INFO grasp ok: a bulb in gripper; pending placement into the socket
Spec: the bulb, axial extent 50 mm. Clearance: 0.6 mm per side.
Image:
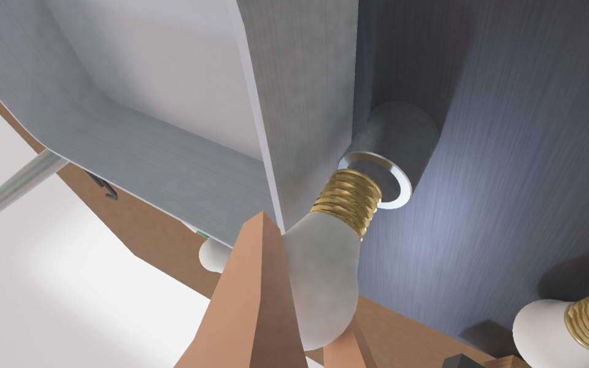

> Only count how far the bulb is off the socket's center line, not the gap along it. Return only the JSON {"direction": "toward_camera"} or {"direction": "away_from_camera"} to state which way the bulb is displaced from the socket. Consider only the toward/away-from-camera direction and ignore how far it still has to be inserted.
{"direction": "toward_camera"}
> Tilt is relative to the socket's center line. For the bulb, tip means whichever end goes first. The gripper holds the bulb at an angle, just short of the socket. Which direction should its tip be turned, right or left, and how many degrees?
Right, 3 degrees
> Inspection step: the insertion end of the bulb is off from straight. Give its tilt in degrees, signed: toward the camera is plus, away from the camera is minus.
2°
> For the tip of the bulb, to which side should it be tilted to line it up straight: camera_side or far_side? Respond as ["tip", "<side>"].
["tip", "far_side"]
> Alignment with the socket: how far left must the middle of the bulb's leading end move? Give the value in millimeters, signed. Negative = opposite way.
-3
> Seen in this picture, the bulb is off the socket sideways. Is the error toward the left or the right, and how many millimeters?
Toward the left, 3 mm
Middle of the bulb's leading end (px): (356, 186)
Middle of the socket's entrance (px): (372, 182)
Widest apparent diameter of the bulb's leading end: 51 px
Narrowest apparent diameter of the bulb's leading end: 28 px
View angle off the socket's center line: 53°
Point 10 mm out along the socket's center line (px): (358, 205)
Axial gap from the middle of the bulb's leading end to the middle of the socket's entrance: 5 mm
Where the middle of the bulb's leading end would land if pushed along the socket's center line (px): (363, 174)
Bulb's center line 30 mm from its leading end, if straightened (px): (307, 267)
